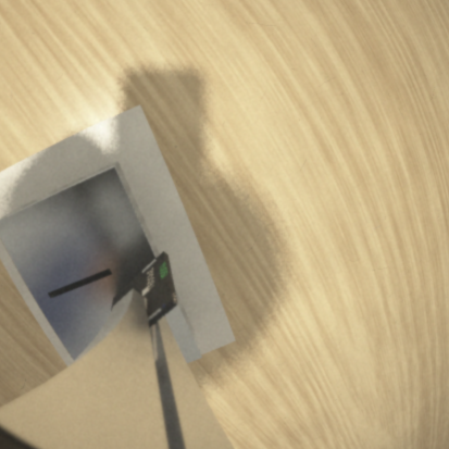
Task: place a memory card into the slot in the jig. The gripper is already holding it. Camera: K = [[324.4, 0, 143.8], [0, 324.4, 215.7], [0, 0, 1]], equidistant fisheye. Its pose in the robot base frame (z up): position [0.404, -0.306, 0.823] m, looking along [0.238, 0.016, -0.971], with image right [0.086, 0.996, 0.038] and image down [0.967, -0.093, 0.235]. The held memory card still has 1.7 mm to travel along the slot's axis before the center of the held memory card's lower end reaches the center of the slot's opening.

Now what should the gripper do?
Twist the memory card 22° clockwise, as seen from its rear end. Shift the memory card 19.9 mm to the left and 6.9 mm away from the viewer. Then slide it straight in.

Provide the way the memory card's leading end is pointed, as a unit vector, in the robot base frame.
[-0.01, 0.04, -1.00]

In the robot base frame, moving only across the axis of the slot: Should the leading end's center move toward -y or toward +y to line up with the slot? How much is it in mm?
-y, 21.0 mm

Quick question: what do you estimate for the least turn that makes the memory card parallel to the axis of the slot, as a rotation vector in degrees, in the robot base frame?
[-2, -1, 0]

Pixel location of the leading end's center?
(139, 276)

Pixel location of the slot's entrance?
(79, 284)

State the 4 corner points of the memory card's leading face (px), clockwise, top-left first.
(113, 297), (163, 250), (168, 254), (117, 301)

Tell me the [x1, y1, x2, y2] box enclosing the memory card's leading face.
[113, 250, 168, 301]

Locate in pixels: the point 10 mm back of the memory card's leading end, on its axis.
(139, 291)

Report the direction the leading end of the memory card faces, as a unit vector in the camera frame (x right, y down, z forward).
[0.00, -0.25, 0.97]

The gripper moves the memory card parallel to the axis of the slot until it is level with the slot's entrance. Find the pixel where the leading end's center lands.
(139, 274)
